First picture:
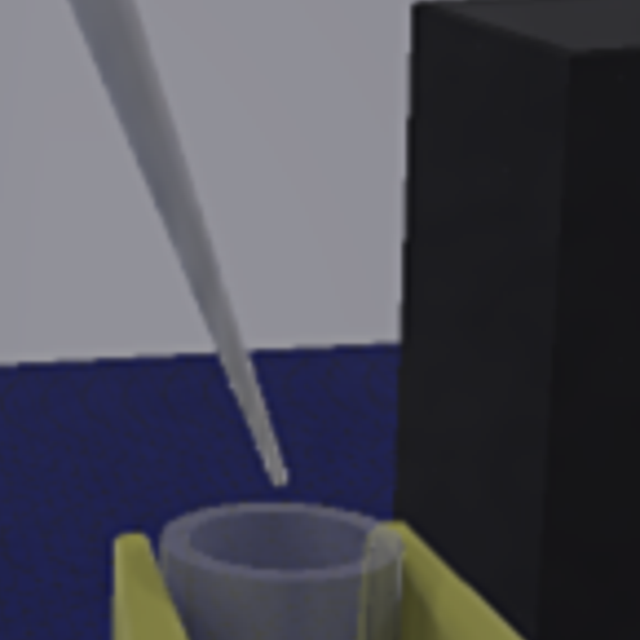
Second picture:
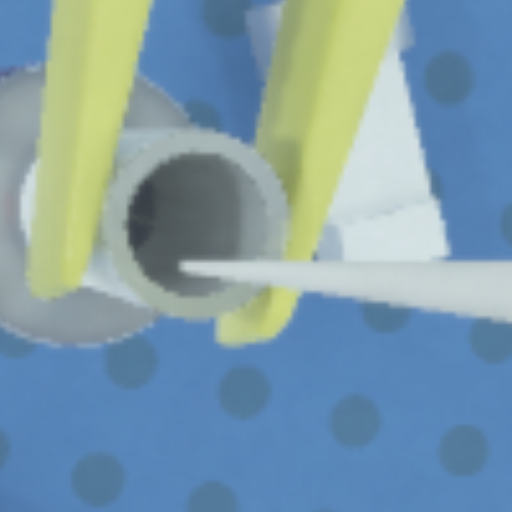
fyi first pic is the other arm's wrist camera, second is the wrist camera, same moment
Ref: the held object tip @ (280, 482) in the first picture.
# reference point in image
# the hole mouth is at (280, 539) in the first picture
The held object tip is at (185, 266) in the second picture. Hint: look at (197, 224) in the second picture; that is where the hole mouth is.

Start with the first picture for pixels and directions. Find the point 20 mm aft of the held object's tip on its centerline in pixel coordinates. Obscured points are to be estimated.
(191, 242)
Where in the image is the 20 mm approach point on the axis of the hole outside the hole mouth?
(289, 266)
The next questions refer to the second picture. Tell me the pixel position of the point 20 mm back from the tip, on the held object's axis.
(325, 277)
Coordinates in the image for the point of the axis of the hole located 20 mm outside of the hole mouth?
(251, 234)
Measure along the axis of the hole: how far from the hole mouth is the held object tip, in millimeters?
3.1 mm
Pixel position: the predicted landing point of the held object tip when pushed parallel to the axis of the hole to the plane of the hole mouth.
(178, 264)
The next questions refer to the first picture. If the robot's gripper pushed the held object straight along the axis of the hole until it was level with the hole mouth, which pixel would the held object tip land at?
(279, 521)
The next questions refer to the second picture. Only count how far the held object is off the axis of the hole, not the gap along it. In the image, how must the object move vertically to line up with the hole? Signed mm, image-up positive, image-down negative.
+3.5 mm
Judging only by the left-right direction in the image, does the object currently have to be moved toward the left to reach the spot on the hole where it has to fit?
No
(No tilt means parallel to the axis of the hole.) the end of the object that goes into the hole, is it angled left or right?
left
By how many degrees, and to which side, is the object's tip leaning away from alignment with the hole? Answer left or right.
22 degrees, left
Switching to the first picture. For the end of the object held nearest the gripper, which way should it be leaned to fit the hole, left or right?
right
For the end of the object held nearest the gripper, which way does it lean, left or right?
left
